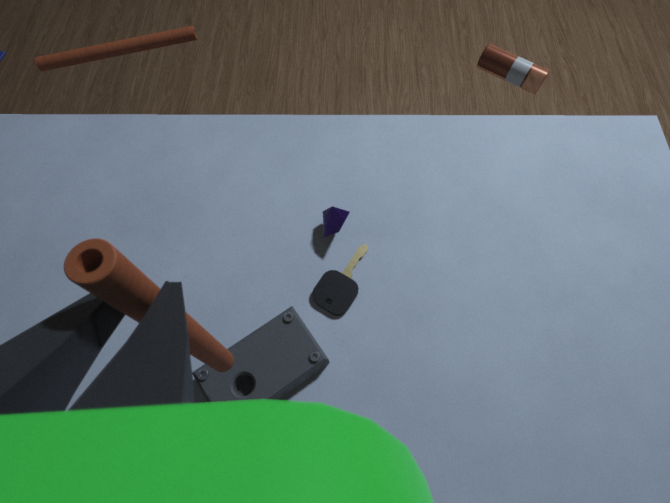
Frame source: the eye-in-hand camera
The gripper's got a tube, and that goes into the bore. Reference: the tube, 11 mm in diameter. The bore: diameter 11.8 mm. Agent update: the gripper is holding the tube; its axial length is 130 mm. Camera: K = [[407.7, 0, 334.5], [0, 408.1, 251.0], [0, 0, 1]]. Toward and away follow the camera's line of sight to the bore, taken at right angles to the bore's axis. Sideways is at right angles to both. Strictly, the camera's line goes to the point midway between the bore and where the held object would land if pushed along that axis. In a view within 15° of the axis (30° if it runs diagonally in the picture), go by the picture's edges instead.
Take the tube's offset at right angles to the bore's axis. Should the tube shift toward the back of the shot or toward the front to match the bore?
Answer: Toward the front
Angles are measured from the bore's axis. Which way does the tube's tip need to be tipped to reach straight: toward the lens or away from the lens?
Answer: Toward the lens, by 3°.
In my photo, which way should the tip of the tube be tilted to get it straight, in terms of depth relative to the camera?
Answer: Toward the camera
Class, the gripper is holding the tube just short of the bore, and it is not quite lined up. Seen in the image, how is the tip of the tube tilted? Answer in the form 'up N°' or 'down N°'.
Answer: down 2°
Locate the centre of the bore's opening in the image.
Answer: (243, 384)
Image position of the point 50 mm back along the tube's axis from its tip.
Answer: (194, 339)
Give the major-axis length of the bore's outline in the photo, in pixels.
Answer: 23 px
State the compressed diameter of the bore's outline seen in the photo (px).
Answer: 21 px
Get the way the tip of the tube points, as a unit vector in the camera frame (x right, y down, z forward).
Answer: [-0.03, 0.41, 0.91]
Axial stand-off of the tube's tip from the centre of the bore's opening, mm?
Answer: Unclear from nearly end-on: probably 12 to 36 mm. A look from the side would help.
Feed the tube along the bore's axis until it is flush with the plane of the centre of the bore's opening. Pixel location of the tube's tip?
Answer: (234, 367)
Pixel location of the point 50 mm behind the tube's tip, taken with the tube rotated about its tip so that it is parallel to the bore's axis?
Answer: (188, 340)
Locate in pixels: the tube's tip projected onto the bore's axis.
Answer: (232, 380)
